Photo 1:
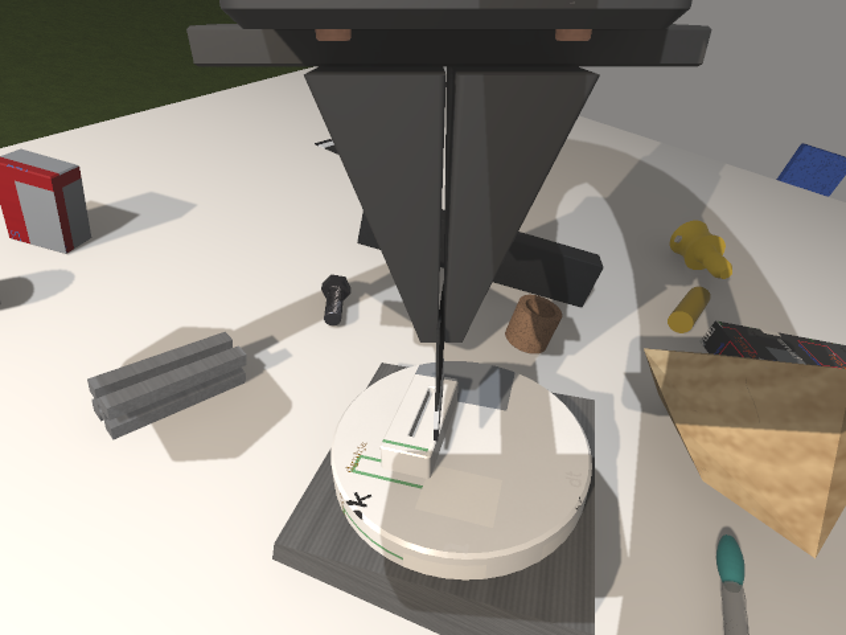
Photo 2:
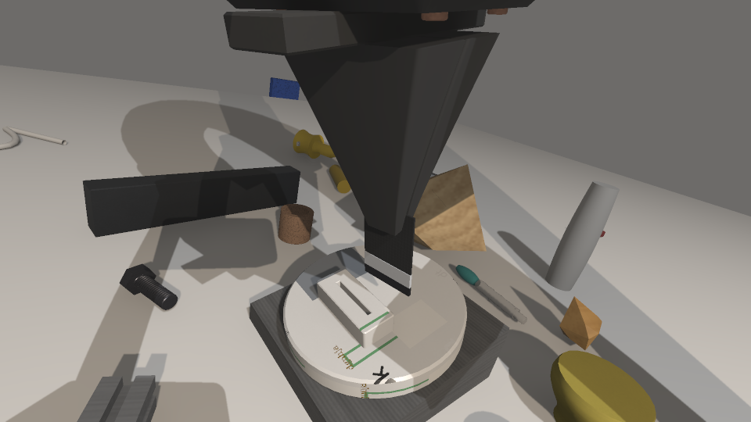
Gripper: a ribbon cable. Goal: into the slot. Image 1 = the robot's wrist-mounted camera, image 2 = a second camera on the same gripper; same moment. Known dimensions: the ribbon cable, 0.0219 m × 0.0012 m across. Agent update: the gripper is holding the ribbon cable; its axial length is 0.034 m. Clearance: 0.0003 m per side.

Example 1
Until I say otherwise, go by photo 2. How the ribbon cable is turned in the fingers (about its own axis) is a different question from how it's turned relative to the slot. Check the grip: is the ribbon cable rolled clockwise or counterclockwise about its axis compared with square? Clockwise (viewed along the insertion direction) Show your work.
Across its tip, its midline runs from [365, 269] to [409, 295]
Square in the fingers, that would run from [364, 271] to [411, 294]
So it's rolled about 6° clockwise
Answer: Clockwise

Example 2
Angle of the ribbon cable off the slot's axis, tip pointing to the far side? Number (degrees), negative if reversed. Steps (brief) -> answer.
Tip at [386, 282]
20 mm back along its center line: [387, 240]
If it were straight, that would be at [387, 240]
The difference has a component of 0.4 px to the far side
At about 1.69 px/mm, that's 0.4 / 1.69 = 0.2 mm
Its back end leans asin(0.2 / 20) = 1° that way, so its tip points to the near side
Answer: -1

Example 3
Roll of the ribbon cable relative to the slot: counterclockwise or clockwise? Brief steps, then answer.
Across its tip, its midline runs from [365, 269] to [409, 295]
Matched to the slot, that would run from [369, 267] to [405, 298]
So it's rolled about 11° counterclockwise
Answer: Counterclockwise

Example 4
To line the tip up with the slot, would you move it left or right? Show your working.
Tip at [386, 282], slot at [353, 296]
Gap along the axis ≈ 11.7 mm
Pushed straight in, it lands at [386, 303]
Its miss has a component of 33.0 px right
Scale that way ≈ 2.46 px/mm
Offset = 33.0 / 2.46 = 13.4 mm
Answer: Left

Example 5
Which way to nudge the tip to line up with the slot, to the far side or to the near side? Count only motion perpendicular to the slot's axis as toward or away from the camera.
Far side
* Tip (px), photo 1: [438, 411]
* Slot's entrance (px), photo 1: [422, 409]
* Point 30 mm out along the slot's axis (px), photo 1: [421, 329]
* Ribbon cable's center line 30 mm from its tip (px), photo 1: [441, 318]
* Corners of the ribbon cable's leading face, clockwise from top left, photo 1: [439, 385], [443, 385], [438, 441], [433, 440]
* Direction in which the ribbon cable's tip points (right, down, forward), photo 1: [0.00, 0.85, 0.53]
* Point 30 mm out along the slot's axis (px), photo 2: [350, 237]
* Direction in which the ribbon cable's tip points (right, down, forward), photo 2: [0.00, 0.85, 0.53]
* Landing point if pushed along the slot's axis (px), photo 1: [438, 442]

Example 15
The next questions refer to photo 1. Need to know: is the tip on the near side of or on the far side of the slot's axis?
Near side

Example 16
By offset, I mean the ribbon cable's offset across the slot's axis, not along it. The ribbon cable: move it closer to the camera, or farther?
Farther
